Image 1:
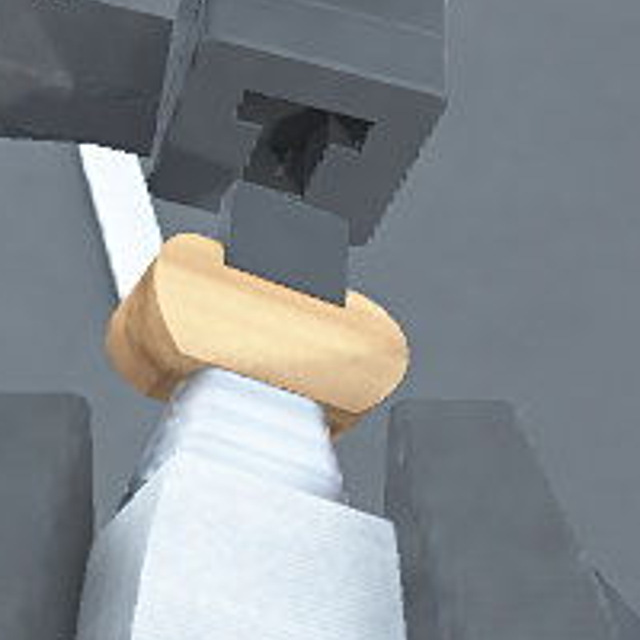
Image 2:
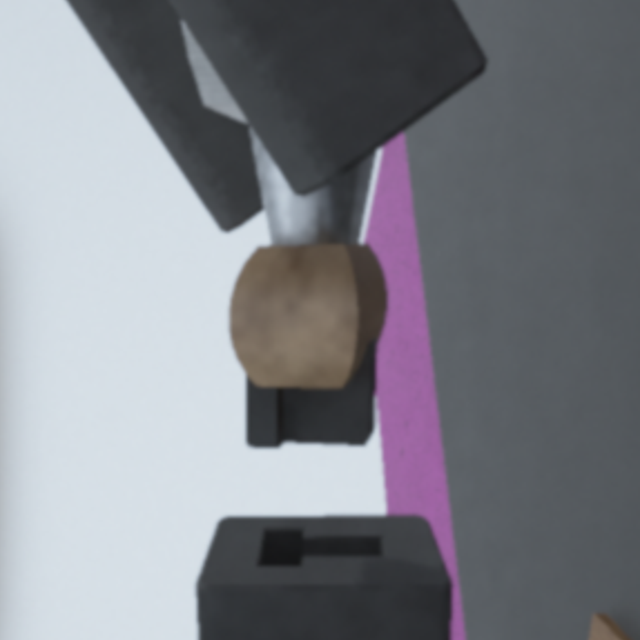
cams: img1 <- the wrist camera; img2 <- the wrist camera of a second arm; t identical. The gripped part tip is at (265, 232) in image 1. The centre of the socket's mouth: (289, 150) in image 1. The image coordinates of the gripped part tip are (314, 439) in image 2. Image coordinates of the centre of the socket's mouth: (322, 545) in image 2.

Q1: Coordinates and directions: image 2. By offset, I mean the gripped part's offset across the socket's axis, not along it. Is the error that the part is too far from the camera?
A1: No
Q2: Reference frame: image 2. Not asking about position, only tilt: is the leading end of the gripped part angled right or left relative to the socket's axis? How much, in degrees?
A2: Left, 1.1°
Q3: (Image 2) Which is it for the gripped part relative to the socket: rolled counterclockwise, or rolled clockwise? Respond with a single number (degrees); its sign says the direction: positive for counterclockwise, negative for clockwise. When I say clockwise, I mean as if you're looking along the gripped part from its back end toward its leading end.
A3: -9.9
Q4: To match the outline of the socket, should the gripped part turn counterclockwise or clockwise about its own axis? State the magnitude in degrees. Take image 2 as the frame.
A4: Counterclockwise, 9.9°
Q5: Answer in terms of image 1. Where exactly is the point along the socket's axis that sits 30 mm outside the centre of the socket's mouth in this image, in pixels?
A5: (266, 451)
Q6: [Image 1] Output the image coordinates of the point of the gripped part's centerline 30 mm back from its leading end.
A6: (233, 577)
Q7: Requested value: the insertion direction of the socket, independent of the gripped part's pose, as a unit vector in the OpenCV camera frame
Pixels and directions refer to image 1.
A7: [0.14, -0.74, 0.66]
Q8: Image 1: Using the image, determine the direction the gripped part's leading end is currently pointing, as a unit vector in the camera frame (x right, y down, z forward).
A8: [0.14, -0.75, 0.65]
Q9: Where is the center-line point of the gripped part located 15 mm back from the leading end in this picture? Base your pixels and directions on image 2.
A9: (316, 261)
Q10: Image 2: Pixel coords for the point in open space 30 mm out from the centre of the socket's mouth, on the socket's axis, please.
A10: (320, 201)
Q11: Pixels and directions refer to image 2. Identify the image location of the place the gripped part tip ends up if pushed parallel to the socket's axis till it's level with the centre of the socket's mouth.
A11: (315, 551)
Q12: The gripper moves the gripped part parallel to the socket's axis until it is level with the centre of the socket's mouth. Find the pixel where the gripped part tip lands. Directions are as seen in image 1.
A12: (273, 140)
